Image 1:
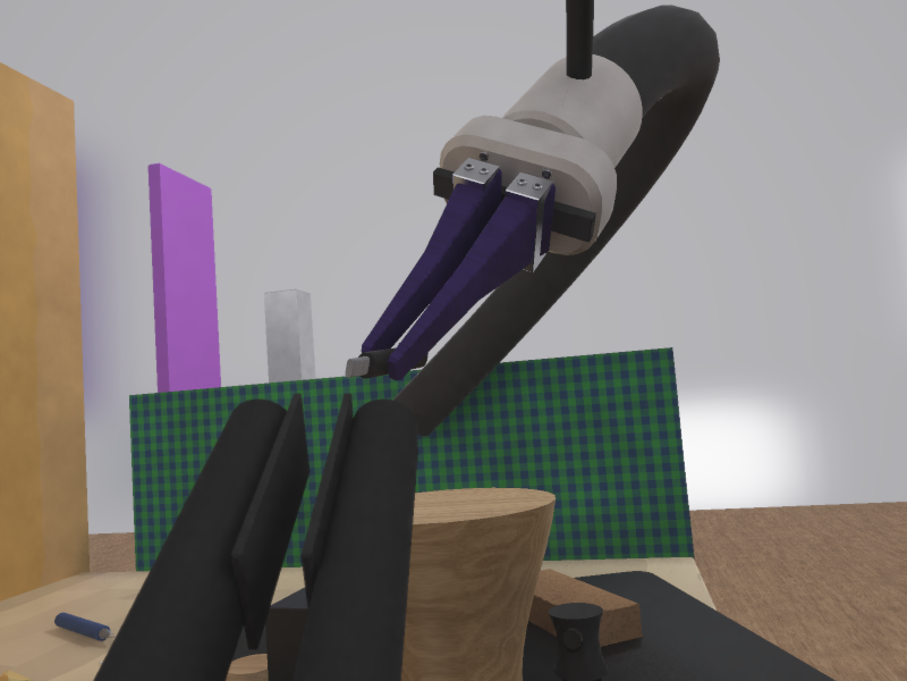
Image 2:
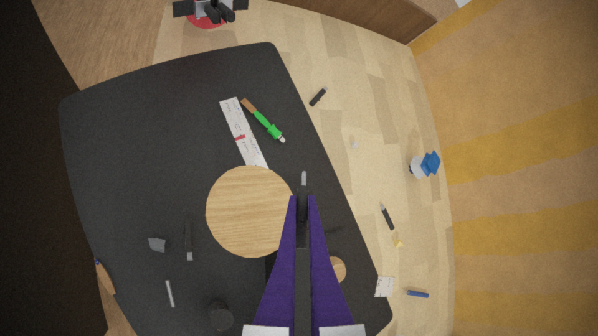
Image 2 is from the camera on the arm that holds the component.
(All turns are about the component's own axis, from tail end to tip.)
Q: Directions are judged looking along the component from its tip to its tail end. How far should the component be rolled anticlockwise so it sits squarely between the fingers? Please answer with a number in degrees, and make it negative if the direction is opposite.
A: -6
